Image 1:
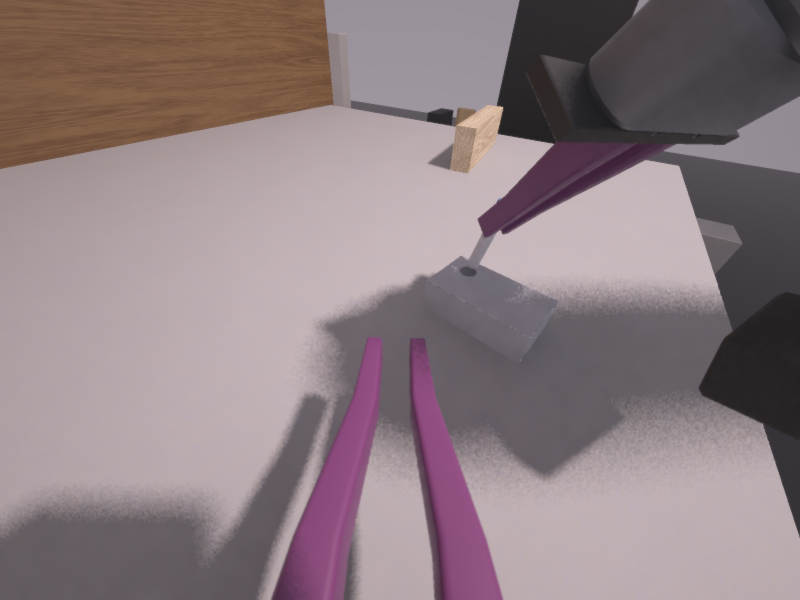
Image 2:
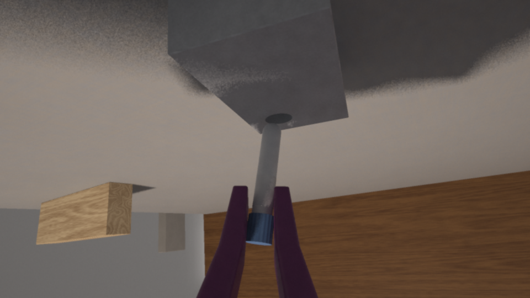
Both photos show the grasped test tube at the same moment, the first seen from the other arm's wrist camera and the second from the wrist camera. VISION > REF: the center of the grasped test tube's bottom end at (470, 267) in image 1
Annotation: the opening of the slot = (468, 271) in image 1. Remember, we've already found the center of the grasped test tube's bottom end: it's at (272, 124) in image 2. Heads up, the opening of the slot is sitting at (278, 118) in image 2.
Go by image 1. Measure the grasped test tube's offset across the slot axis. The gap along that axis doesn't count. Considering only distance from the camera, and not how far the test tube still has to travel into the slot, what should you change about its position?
Move it closer to the camera

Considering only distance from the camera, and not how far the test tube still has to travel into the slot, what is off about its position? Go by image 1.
It is too far from the camera

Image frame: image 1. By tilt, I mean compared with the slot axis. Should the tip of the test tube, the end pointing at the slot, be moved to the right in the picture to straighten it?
Yes

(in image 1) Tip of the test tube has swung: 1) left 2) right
1

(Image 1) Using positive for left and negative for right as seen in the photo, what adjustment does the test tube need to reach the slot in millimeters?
+1 mm

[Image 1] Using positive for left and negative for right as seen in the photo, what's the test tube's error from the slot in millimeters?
-1 mm
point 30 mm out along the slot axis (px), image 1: (476, 233)
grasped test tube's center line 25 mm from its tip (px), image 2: (266, 178)
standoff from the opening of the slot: 2 mm
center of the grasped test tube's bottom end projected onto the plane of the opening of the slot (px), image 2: (272, 120)
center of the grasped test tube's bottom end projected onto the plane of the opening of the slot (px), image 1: (470, 269)

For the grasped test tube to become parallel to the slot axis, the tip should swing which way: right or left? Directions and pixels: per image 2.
left
